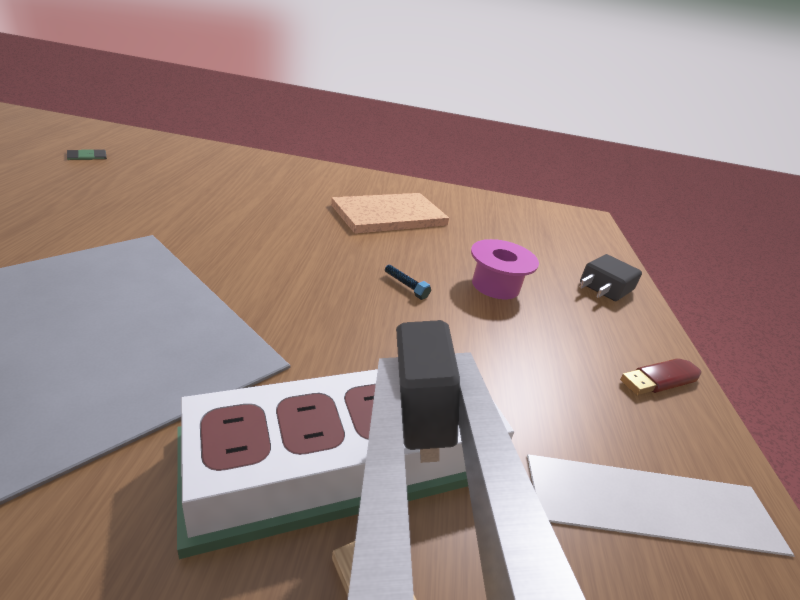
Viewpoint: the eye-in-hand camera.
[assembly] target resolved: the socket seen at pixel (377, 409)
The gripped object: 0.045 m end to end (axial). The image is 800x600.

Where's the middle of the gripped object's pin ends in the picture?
(427, 445)
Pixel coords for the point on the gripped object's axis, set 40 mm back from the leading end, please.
(426, 359)
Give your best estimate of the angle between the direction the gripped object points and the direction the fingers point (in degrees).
90 degrees
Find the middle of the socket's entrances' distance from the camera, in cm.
18.7 cm
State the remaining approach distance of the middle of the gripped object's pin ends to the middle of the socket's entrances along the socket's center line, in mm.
2.4 mm
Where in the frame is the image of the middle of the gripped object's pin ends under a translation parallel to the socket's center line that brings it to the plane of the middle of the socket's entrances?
(426, 450)
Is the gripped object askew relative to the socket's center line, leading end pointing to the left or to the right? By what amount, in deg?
Right, 11 degrees
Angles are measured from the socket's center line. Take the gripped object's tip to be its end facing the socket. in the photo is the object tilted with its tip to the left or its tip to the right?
right
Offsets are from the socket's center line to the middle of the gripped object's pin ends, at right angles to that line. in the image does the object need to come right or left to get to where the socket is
left
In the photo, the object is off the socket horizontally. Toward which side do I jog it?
The left side
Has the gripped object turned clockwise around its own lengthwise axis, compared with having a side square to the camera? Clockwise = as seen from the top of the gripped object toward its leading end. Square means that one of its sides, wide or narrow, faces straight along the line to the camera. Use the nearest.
No
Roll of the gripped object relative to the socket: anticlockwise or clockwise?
Clockwise
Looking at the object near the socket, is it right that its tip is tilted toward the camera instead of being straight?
No
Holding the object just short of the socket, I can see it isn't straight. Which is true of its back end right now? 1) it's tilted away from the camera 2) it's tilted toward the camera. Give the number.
2
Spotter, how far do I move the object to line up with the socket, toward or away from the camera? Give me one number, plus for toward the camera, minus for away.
-13.2 mm
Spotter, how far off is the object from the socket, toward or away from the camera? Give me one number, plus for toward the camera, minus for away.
+13.2 mm
